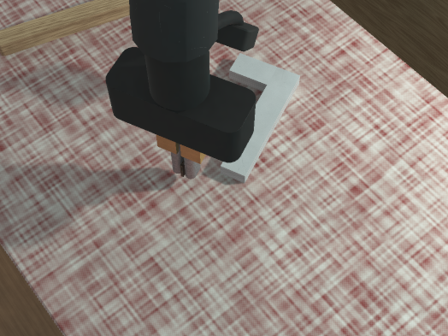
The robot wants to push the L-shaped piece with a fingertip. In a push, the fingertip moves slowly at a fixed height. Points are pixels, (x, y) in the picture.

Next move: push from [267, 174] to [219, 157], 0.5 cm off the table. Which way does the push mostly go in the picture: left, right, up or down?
left

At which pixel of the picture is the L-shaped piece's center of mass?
[259, 110]

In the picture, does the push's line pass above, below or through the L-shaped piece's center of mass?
Below it

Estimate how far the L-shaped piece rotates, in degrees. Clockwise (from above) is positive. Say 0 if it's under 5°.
26
